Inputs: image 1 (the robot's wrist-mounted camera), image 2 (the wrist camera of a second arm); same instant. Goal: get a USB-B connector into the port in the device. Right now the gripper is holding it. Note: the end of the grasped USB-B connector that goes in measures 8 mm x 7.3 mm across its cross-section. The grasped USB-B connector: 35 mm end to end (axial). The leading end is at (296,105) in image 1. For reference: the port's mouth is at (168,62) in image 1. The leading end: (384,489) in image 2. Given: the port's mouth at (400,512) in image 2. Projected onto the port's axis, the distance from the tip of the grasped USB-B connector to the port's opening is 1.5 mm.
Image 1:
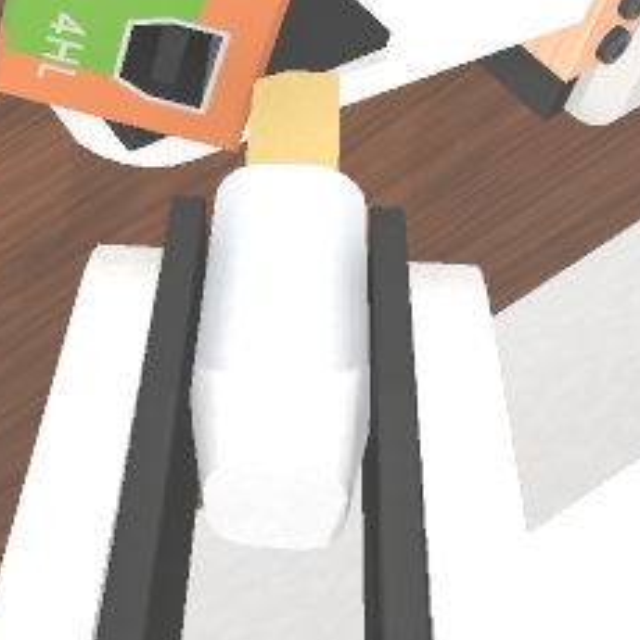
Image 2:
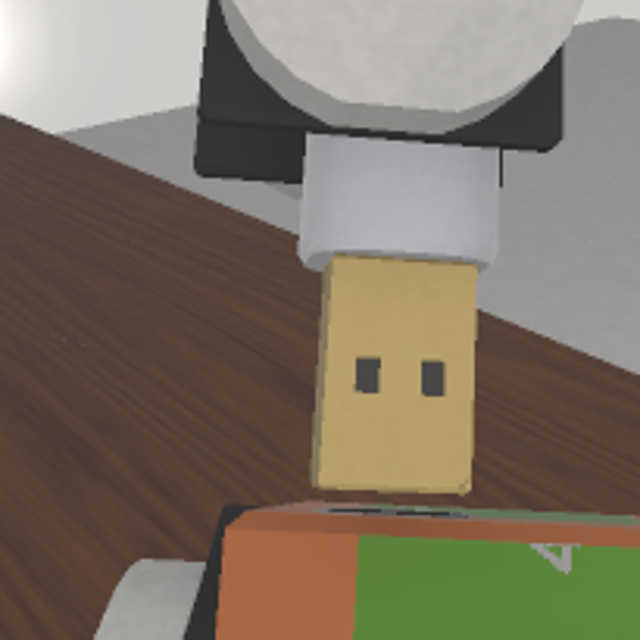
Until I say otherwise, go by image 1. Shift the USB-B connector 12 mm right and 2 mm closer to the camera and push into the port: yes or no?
No. That move goes the wrong way. Twist the USB-B connector 15° clockwise, as seen from its rear end. Move the USB-B connector 12 mm left and 2 mm closer to the camera. Then guide it straight in.
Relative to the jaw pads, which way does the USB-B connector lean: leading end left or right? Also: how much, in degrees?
0°
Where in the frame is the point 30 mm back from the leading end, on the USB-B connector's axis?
(278,432)
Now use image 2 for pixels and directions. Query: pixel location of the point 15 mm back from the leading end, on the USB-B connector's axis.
(397,213)
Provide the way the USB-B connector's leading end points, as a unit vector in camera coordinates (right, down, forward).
[-0.04, 0.94, -0.34]
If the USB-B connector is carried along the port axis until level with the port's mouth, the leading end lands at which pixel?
(383,520)
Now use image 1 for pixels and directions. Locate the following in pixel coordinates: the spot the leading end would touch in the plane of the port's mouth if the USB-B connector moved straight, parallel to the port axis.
(296,93)
